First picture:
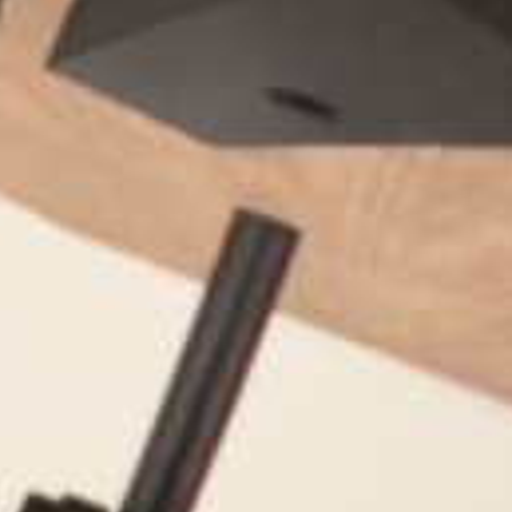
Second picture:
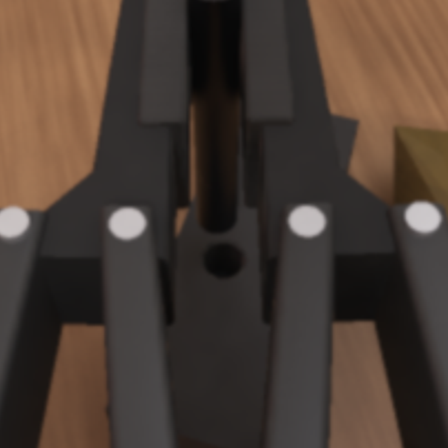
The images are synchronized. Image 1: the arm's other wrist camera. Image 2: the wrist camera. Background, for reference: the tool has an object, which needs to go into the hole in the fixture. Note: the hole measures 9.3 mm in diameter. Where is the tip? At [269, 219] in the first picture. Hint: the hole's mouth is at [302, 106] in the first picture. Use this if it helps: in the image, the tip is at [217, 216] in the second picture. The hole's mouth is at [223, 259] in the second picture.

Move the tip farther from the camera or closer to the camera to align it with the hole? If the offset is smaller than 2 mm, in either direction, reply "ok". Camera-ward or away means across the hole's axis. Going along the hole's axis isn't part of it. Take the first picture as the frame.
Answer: Closer
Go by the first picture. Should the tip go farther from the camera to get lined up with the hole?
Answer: No
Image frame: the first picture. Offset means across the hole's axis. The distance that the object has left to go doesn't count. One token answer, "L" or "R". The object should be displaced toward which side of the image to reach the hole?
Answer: L
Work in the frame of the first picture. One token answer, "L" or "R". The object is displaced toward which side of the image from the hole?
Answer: R
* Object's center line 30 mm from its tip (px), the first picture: [178, 454]
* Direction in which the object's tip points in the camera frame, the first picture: [0.36, -0.93, 0.00]
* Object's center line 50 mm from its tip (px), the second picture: [215, 57]
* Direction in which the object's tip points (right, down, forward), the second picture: [0.01, 0.70, 0.72]
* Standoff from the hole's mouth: 13.6 mm
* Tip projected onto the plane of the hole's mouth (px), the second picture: [216, 247]
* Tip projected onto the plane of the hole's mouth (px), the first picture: [307, 115]
